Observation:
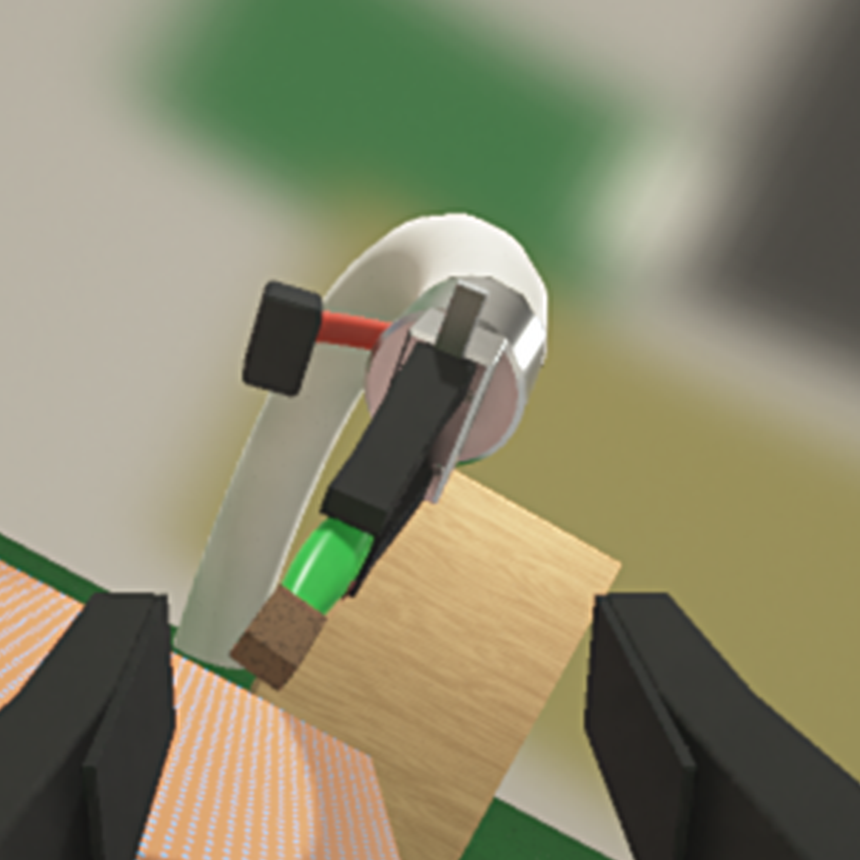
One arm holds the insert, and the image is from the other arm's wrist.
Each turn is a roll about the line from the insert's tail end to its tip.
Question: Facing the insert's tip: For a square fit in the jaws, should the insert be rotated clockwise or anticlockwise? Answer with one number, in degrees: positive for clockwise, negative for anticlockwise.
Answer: -14

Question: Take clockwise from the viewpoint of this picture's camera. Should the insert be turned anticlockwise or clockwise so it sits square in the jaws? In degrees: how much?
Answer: anticlockwise, 14°

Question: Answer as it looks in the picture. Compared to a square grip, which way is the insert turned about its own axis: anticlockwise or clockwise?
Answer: clockwise
